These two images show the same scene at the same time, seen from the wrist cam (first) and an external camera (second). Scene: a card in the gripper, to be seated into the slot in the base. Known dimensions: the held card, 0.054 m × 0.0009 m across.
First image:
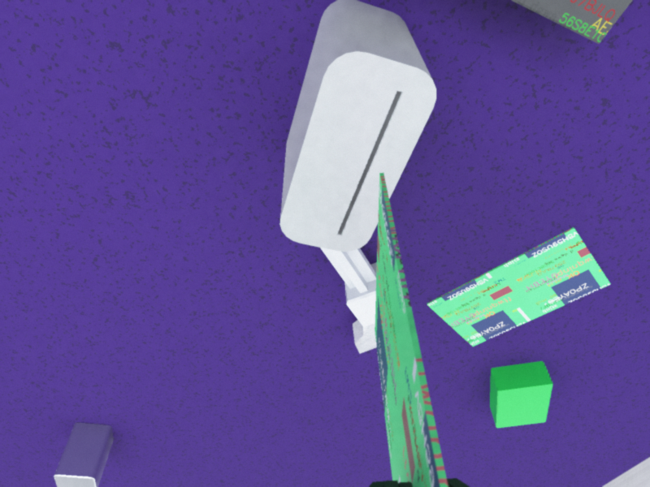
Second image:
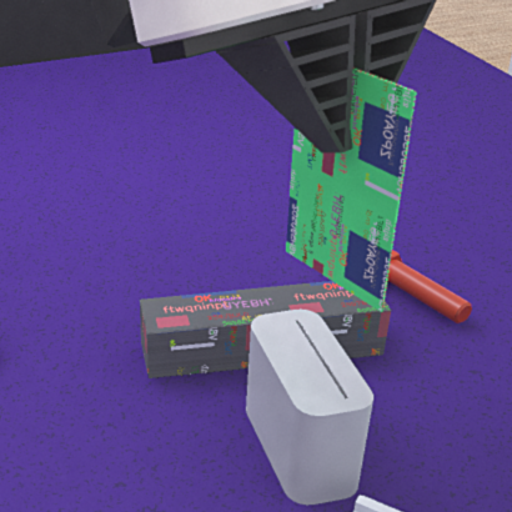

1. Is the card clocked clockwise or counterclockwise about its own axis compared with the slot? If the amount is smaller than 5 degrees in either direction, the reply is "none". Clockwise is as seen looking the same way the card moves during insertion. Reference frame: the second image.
Counterclockwise

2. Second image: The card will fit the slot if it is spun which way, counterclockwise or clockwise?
clockwise

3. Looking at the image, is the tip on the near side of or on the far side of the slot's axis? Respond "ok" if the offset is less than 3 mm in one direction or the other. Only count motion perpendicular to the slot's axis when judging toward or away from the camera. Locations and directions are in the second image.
ok

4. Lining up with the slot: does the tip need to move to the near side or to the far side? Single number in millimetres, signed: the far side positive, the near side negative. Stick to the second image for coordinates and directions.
1

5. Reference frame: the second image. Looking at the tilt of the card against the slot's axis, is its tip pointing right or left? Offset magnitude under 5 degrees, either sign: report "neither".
neither

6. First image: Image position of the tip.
(378, 263)

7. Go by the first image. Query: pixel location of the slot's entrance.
(365, 171)

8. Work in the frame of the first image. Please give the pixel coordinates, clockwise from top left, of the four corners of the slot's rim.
(396, 94), (400, 95), (342, 233), (338, 232)

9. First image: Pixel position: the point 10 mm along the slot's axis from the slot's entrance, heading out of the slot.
(368, 190)

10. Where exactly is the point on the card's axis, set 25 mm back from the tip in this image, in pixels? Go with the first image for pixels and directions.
(390, 344)

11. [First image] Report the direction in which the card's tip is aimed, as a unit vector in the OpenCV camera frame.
[-0.02, -0.66, 0.75]

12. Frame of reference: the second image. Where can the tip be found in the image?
(331, 279)

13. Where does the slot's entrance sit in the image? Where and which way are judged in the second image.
(320, 356)

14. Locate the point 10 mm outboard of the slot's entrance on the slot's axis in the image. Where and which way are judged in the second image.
(322, 337)

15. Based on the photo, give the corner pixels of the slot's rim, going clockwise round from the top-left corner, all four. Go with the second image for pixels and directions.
(295, 321), (298, 320), (347, 396), (344, 396)

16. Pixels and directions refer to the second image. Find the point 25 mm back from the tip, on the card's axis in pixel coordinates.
(337, 225)

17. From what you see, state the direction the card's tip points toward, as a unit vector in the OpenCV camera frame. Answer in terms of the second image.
[0.07, 0.82, 0.57]

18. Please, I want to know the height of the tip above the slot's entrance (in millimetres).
40

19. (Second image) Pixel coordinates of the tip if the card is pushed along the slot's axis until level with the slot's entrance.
(321, 358)

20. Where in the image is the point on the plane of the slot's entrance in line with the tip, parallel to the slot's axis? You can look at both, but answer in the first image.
(364, 175)
